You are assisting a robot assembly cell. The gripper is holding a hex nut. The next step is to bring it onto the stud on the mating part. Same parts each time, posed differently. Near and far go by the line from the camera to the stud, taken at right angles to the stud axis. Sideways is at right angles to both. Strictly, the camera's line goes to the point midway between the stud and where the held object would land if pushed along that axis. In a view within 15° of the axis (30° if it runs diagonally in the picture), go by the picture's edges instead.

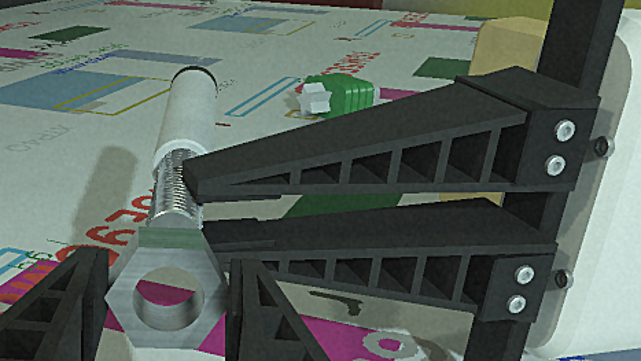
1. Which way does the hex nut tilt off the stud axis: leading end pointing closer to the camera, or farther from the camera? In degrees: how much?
farther, 4°
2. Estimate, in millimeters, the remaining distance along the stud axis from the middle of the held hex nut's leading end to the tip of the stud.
16.9 mm

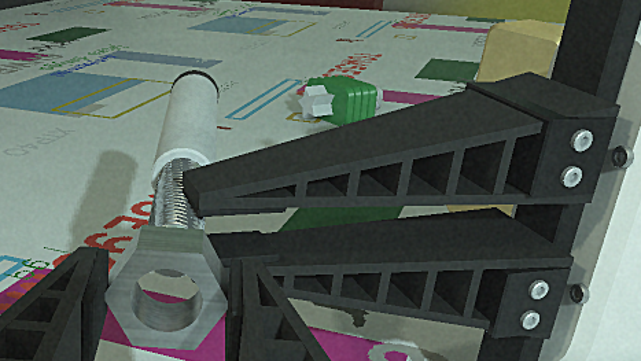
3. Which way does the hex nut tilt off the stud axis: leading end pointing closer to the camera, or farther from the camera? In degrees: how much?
0°
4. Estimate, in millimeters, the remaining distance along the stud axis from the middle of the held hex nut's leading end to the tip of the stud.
9.0 mm

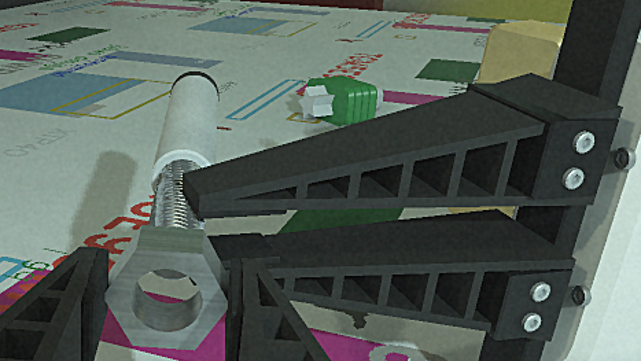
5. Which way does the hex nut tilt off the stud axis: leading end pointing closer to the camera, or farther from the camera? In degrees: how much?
0°
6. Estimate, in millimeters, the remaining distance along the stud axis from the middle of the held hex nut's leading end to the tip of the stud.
8.1 mm

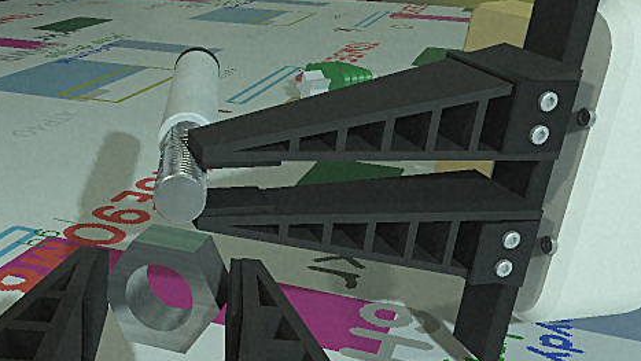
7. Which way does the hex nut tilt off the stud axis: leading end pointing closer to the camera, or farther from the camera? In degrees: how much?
farther, 4°
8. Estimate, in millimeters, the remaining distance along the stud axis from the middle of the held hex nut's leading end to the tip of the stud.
30.4 mm

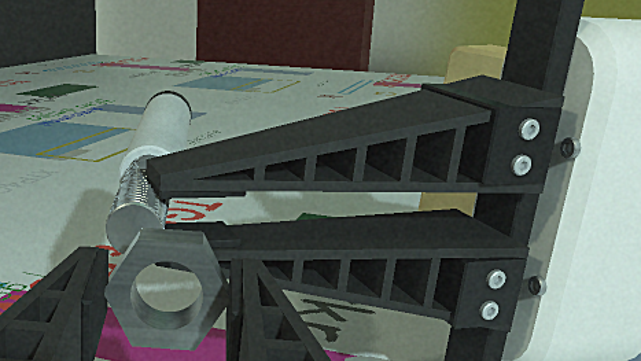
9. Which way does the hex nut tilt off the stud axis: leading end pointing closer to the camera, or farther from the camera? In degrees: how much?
farther, 7°
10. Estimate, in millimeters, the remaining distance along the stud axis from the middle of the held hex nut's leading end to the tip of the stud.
14.2 mm

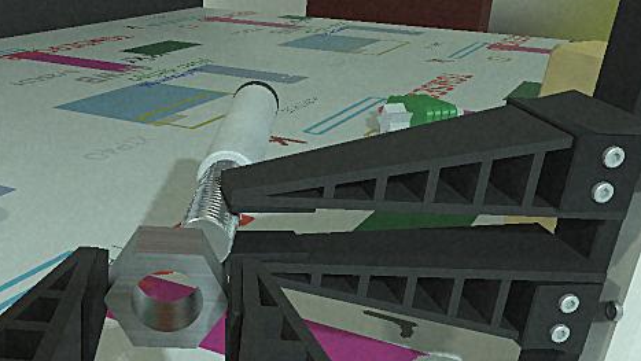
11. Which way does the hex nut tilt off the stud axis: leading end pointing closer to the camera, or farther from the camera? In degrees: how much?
0°
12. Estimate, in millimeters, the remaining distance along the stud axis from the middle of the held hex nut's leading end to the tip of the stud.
21.4 mm

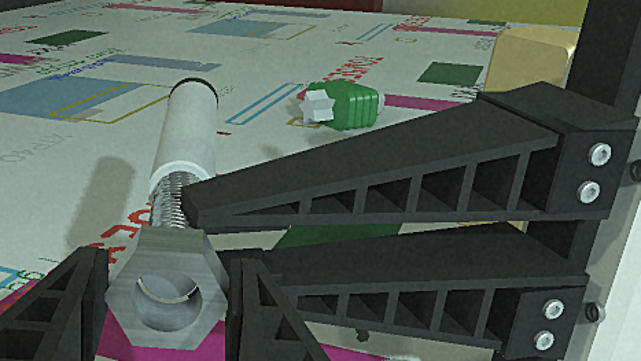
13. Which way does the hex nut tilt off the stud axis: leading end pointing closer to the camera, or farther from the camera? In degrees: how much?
0°
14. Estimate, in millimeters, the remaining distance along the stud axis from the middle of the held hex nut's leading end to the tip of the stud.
0.2 mm

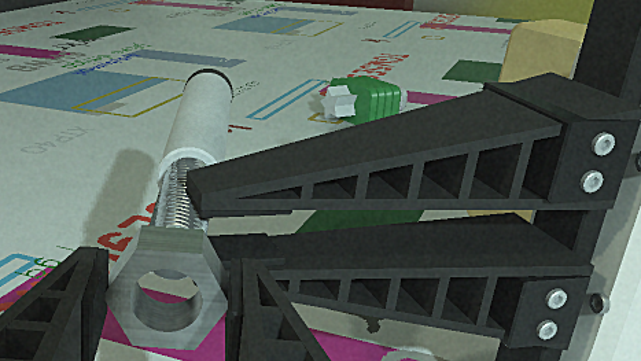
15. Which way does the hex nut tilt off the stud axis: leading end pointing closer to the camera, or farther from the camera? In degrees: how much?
0°
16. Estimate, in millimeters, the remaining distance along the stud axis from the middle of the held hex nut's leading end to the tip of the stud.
5.0 mm
